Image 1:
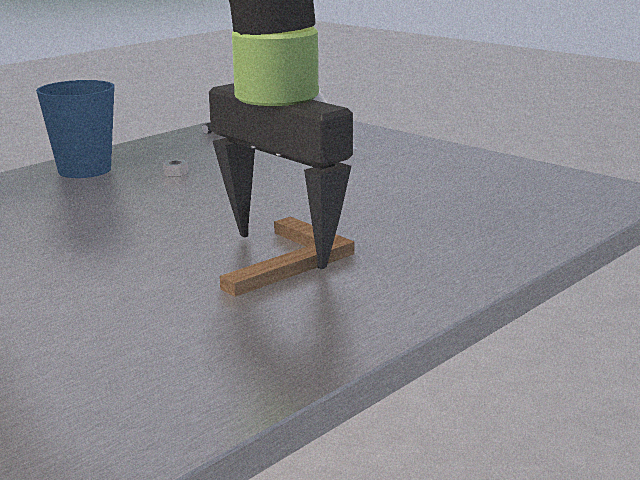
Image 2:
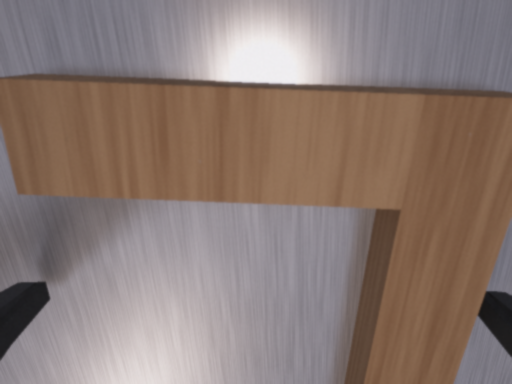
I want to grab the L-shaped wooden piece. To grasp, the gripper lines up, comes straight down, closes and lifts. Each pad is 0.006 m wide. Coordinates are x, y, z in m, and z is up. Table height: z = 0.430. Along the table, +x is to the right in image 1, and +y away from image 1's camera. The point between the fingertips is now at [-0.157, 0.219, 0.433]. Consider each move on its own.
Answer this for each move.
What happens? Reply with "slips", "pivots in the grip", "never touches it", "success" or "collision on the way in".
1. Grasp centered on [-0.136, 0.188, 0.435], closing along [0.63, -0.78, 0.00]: success
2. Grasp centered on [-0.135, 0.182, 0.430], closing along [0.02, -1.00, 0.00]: collision on the way in
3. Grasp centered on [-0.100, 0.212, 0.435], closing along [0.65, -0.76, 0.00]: collision on the way in
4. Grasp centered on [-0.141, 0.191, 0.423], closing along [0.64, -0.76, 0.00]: collision on the way in
